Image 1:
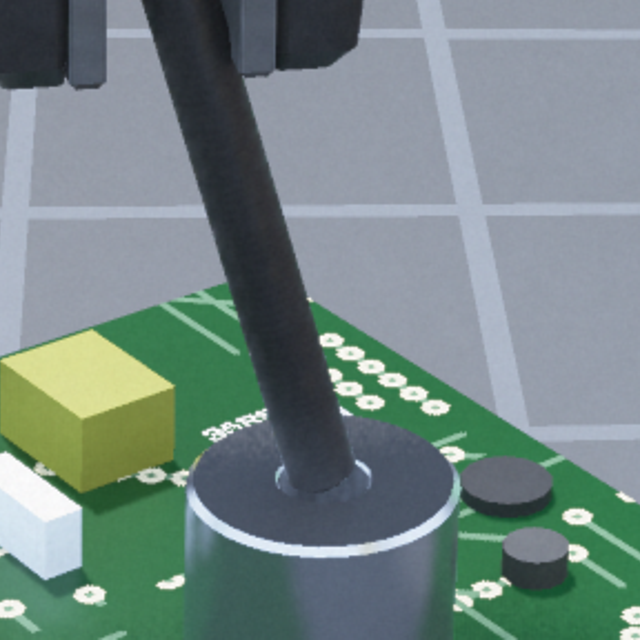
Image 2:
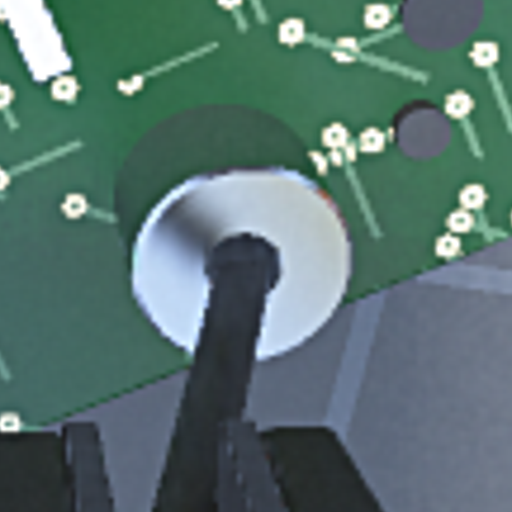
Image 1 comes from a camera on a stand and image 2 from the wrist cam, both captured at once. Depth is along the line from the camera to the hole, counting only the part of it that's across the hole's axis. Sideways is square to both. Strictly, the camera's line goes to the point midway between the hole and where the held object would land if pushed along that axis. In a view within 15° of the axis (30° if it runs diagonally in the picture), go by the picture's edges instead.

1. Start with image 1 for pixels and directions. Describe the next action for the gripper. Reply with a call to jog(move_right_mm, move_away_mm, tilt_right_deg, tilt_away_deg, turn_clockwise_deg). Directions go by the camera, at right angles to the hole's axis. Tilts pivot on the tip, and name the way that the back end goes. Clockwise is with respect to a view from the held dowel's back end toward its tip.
jog(0.0, 0.8, 15, 6, 0)
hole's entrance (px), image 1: (323, 478)
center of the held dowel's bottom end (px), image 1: (323, 476)
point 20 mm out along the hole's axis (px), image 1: (334, 163)
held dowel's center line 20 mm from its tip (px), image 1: (236, 186)
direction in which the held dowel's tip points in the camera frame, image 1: [0.19, 0.88, 0.44]
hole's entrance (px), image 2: (243, 268)
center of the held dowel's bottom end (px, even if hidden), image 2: (241, 281)
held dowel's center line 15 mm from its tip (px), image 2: (215, 392)
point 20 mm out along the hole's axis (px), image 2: (301, 415)
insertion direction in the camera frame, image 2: [0.00, -0.36, 0.93]
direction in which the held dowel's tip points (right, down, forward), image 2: [0.28, -0.38, 0.88]
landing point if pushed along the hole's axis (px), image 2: (240, 277)
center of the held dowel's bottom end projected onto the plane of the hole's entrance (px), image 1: (323, 485)
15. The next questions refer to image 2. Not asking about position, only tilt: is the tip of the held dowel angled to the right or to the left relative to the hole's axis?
right
